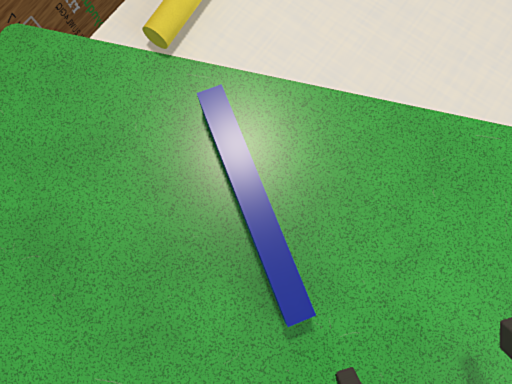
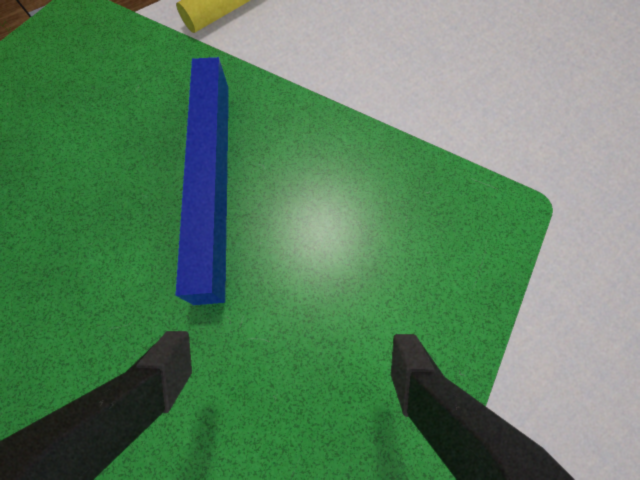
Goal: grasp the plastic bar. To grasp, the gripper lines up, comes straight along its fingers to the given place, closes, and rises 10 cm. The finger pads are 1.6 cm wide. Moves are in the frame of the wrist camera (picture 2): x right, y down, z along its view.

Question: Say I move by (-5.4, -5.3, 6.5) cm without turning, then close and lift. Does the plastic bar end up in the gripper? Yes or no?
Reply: Yes

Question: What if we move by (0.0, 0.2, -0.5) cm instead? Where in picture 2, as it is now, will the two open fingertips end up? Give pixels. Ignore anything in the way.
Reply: (185, 364) and (394, 367)

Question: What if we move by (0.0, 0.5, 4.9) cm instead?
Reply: (226, 331) and (371, 333)
